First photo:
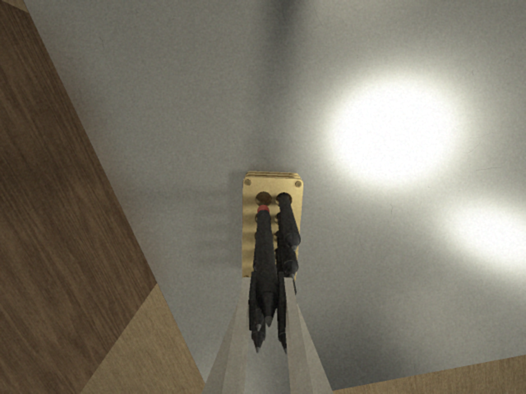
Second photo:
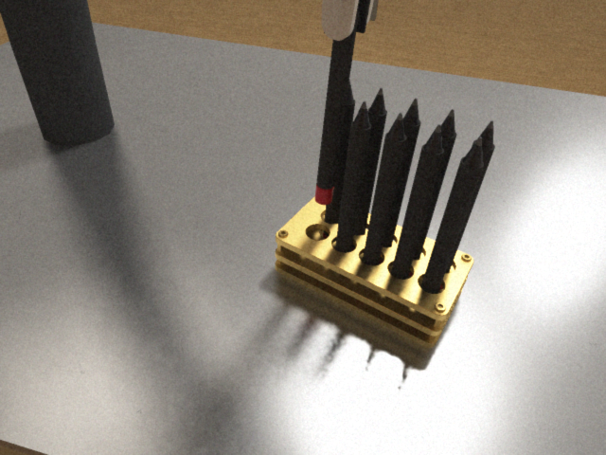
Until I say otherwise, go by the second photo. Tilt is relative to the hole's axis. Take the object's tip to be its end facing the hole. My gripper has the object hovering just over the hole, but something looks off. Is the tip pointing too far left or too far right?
Too far left.
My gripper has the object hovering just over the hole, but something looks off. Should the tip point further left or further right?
Further right.
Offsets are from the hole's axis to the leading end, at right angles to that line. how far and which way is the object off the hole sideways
1.6 mm right
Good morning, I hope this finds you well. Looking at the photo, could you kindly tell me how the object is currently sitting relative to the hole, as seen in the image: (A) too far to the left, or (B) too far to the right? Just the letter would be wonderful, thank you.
B
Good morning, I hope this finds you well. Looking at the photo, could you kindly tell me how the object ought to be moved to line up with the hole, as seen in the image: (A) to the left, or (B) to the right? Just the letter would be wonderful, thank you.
A
